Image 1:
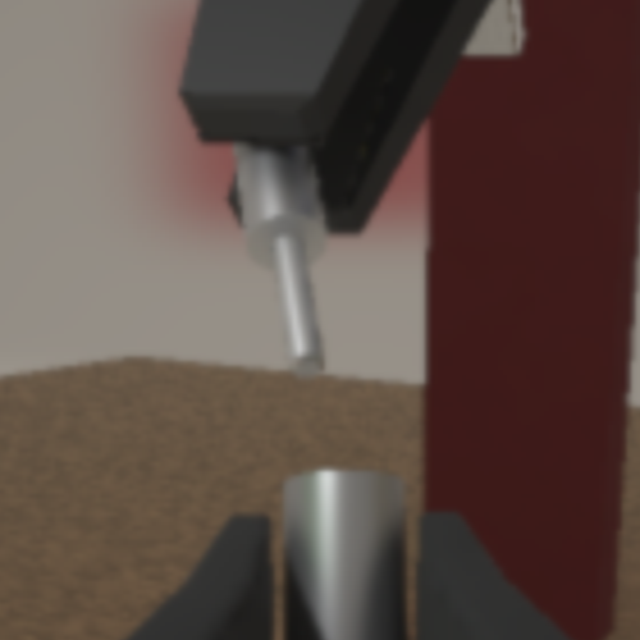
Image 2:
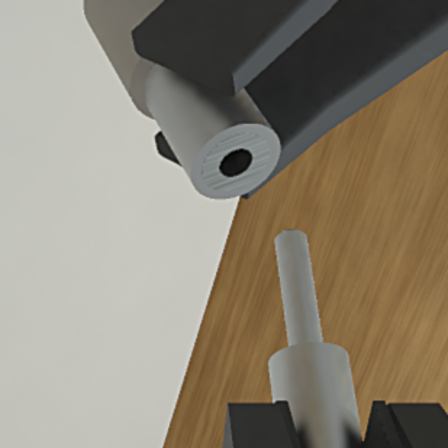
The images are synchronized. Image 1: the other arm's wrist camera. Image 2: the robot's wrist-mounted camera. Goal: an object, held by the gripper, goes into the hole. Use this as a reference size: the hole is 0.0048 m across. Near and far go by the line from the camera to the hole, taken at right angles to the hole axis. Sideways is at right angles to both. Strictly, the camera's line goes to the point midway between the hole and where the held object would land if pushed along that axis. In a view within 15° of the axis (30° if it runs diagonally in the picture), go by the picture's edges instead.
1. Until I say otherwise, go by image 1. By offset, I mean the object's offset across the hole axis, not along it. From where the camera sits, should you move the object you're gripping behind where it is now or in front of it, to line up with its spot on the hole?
Behind
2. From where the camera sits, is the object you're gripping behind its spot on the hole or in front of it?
In front
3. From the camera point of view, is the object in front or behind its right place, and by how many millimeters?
In front, 2.0 mm
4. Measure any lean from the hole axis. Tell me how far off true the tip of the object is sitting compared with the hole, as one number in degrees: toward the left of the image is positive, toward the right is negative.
-8°
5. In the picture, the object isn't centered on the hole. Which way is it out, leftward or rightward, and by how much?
Leftward, 3.8 mm
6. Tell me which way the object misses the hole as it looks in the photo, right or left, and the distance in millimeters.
Left, 3.8 millimeters
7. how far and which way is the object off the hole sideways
3.8 mm left
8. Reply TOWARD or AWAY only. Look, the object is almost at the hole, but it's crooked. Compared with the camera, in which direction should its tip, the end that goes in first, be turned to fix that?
AWAY
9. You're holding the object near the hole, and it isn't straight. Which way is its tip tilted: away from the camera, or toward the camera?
toward
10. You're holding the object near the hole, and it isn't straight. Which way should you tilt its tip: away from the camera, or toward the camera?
away
